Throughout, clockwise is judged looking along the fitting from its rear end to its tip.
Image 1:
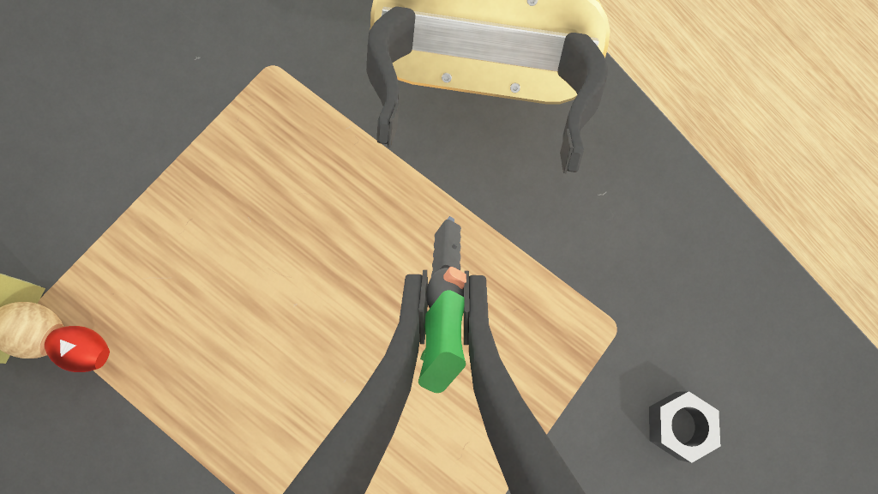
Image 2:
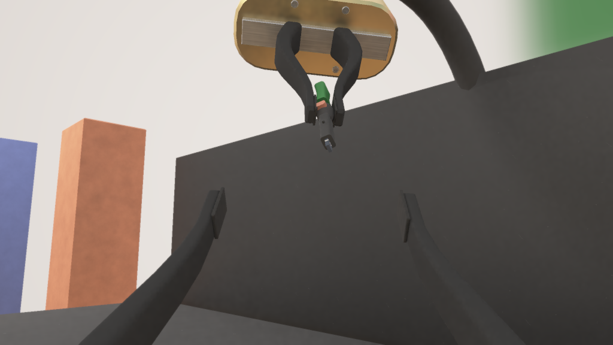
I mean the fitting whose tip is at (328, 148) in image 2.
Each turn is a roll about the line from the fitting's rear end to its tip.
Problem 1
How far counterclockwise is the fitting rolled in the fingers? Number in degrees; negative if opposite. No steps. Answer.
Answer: -32.0
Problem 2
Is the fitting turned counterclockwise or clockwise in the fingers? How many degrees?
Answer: 32.0° clockwise
